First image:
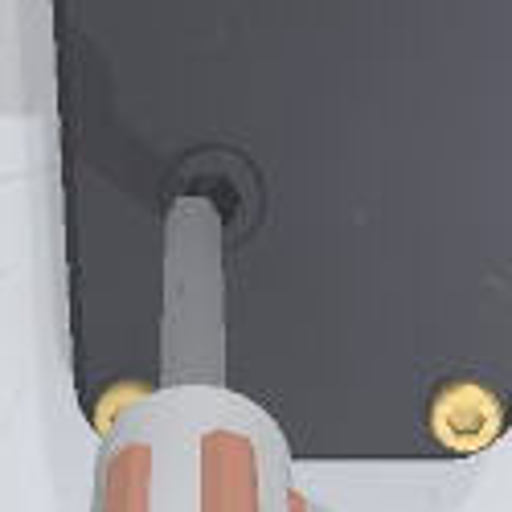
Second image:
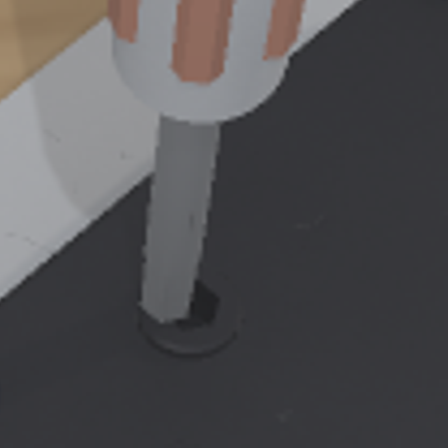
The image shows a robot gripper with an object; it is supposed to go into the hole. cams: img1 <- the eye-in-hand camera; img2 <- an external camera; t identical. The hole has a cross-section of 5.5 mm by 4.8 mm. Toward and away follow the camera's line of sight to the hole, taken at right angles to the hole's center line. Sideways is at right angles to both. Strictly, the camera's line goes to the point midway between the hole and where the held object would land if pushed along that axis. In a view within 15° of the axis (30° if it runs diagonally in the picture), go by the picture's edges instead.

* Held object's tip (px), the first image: (193, 216)
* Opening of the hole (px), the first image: (211, 200)
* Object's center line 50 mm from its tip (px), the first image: (193, 509)
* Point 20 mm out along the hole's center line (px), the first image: (183, 274)
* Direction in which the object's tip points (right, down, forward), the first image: [-0.12, -0.36, 0.93]
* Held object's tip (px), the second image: (166, 300)
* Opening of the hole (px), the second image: (190, 305)
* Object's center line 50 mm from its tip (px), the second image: (204, 9)
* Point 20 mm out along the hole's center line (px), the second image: (199, 172)
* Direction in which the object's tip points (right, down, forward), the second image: [0.00, 0.36, 0.93]
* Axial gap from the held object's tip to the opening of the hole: 0.4 mm
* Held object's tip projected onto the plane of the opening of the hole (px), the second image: (166, 303)
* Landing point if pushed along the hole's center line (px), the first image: (193, 215)
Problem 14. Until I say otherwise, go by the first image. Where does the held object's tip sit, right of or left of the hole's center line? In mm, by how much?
Left, 1.0 mm
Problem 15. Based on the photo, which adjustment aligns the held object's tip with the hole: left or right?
Right
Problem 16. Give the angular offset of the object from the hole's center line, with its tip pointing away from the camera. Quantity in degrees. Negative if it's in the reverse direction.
-2
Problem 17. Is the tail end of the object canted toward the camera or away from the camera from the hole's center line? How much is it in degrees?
Away, 2°
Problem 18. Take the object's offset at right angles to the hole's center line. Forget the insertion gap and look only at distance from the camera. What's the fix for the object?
Move it toward the camera.
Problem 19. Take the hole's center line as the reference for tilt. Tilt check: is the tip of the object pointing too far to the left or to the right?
left
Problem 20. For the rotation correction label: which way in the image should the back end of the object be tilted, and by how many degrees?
Left, 8°
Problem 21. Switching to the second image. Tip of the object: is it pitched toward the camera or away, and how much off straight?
Away, 8°
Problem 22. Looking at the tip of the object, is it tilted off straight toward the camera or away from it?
Away
